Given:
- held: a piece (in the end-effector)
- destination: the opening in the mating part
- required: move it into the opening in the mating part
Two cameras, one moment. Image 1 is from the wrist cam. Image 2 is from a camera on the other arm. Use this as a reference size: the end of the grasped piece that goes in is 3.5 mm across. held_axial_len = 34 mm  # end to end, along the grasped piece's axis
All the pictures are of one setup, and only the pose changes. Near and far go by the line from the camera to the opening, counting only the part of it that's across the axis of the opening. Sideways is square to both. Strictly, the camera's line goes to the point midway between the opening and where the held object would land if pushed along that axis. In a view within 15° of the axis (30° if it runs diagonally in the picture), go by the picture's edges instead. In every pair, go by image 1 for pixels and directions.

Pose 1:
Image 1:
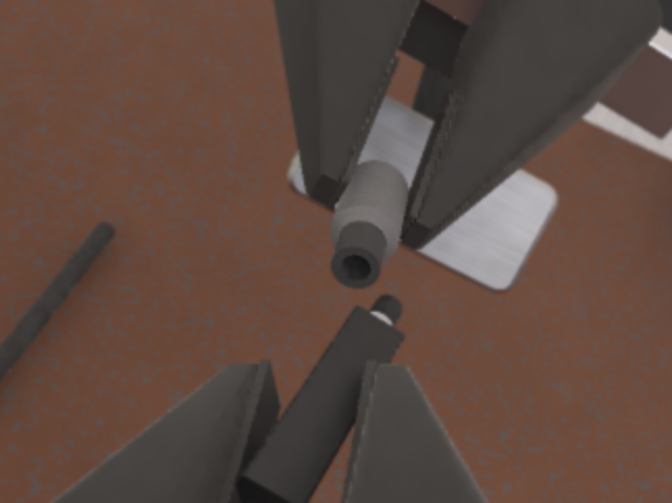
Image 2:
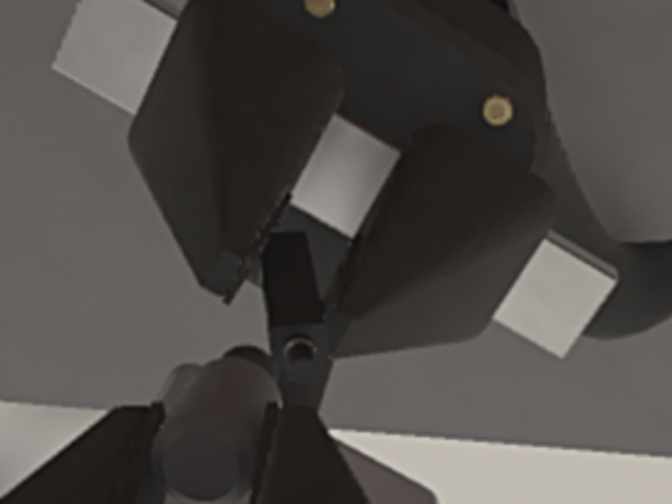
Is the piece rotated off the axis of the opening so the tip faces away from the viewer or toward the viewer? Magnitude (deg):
Toward, 7 deg
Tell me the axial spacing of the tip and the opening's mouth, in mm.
9.4 mm

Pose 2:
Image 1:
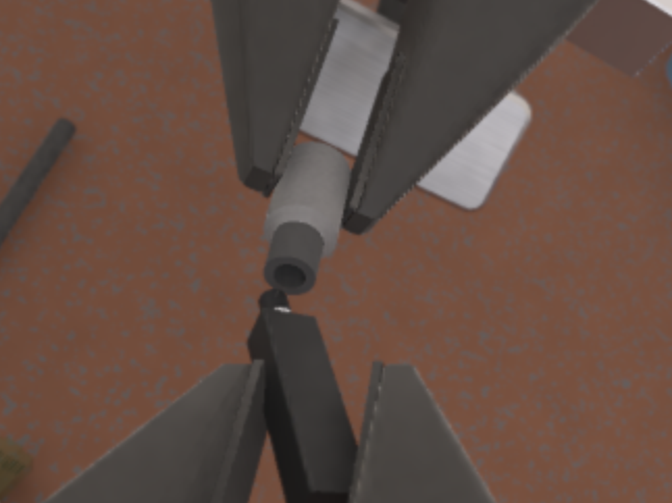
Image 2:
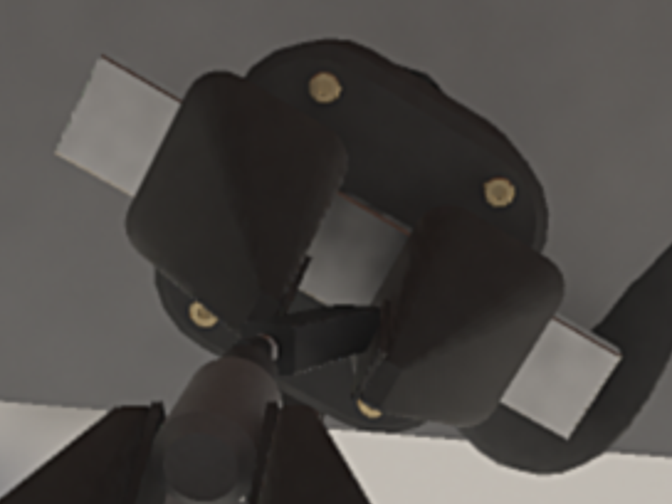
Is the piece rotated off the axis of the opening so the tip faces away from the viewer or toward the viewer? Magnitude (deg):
Away, 9 deg
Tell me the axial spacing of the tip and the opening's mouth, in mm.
4.4 mm

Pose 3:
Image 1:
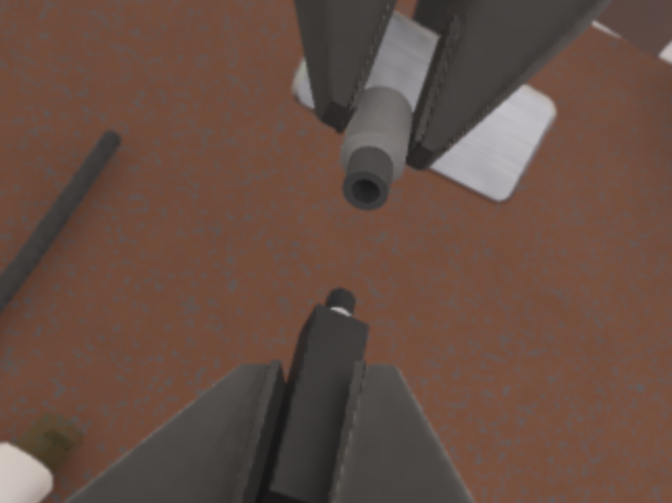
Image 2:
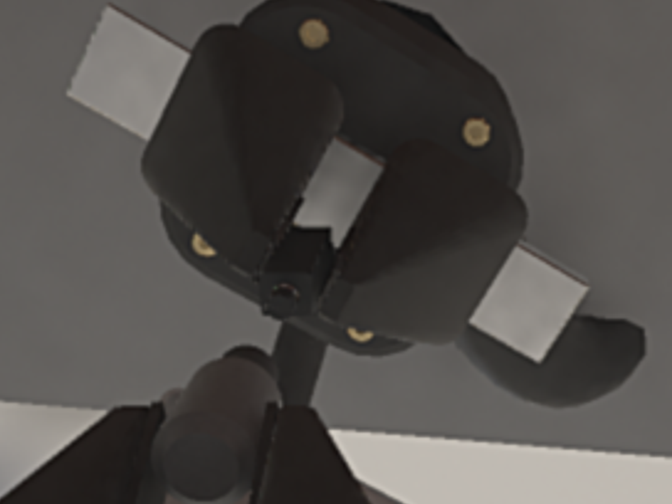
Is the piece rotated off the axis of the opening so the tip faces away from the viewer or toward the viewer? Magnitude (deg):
0 deg
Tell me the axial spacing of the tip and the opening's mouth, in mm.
24.0 mm

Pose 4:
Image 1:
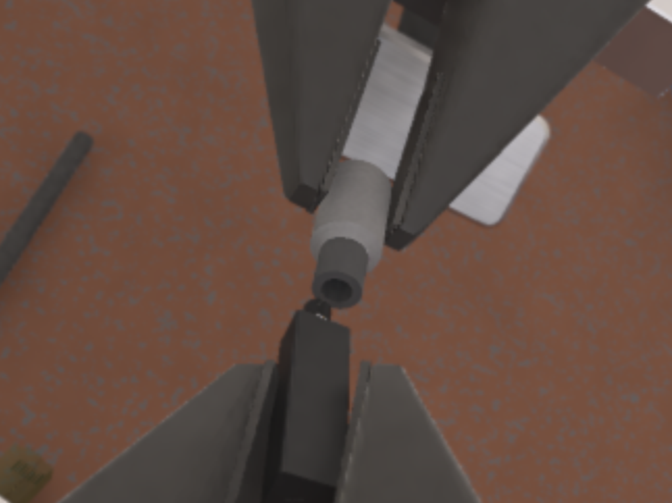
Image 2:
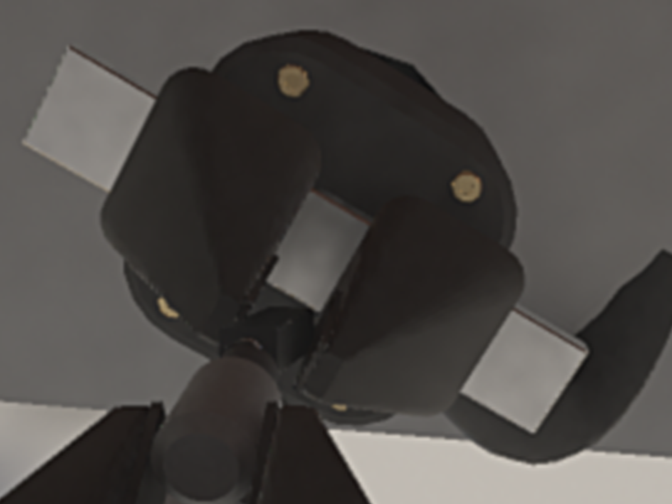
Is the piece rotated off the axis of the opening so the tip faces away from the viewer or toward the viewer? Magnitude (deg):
Away, 11 deg
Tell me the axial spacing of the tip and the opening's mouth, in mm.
4.8 mm

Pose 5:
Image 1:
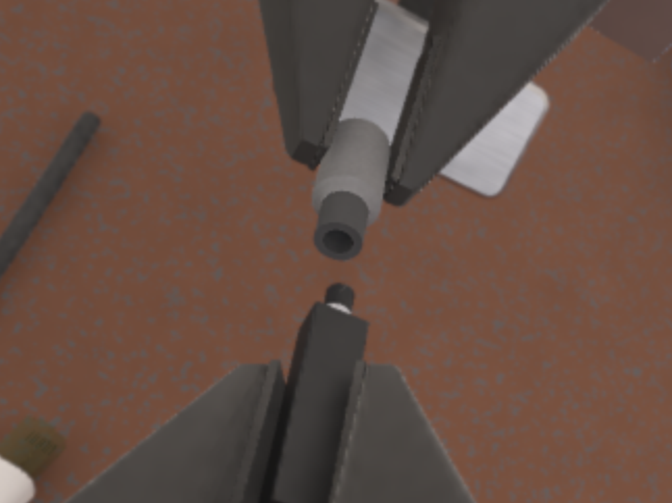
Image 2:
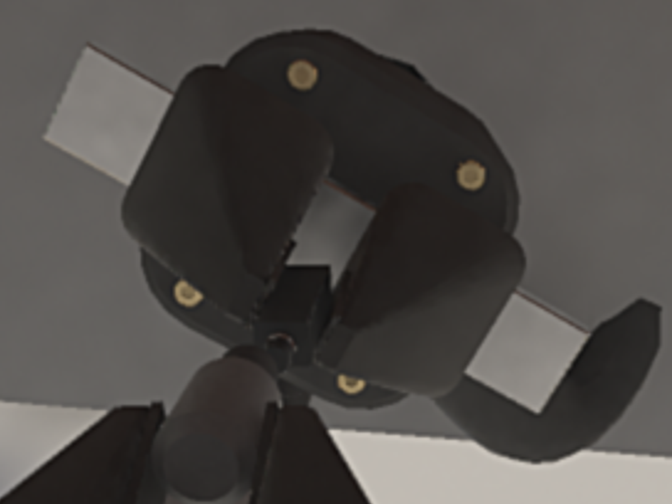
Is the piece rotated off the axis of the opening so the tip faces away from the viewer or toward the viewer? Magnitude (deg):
0 deg
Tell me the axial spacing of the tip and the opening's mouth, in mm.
12.4 mm
